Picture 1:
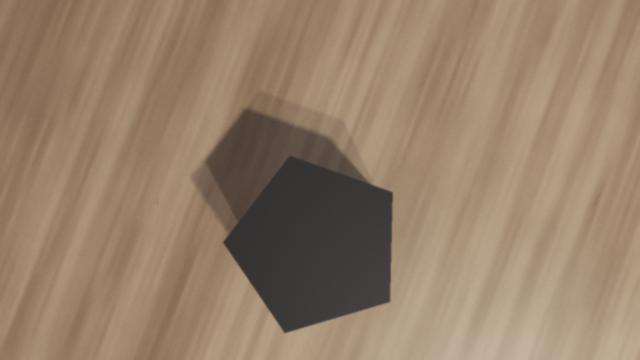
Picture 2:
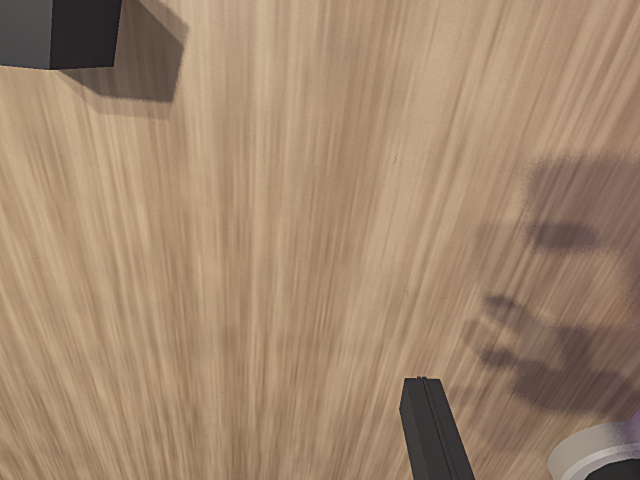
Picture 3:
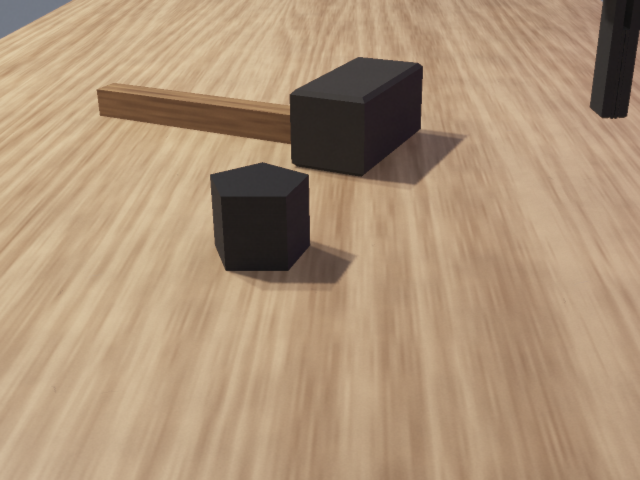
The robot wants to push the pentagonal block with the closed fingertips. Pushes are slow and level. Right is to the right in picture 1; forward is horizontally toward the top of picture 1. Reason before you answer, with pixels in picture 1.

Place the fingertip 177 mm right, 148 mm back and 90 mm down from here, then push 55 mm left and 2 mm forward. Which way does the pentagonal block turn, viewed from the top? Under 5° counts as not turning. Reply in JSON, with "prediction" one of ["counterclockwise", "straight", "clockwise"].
Center of mass: [316, 238]
Path: [518, 267] to [360, 263]
Looking along the push, its line passes 9 mm left of the center of mass.
Pushing on the left turns it clockwise.
Answer: {"prediction": "clockwise"}
